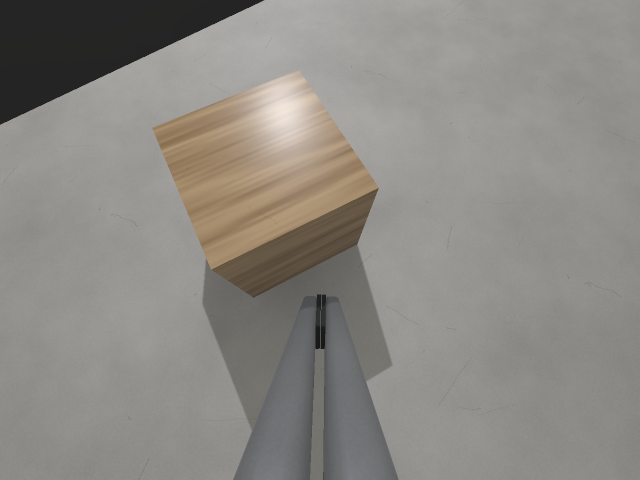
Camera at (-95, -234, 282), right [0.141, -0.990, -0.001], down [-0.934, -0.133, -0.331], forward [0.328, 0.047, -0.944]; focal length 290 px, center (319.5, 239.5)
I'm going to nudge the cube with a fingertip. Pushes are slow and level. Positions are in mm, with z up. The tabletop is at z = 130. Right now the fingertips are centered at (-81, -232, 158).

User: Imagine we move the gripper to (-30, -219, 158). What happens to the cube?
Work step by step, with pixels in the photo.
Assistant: The push goes from (321, 305) to (308, 195).
In the photo, it goes mostly up.
The center of mass is at (273, 196).
The push's line passes right of the center of mass.
Pushing up, right of the center of mass, turns it counterclockwise.
Answer: It slides, and turns counterclockwise by about 20° (seen from above).
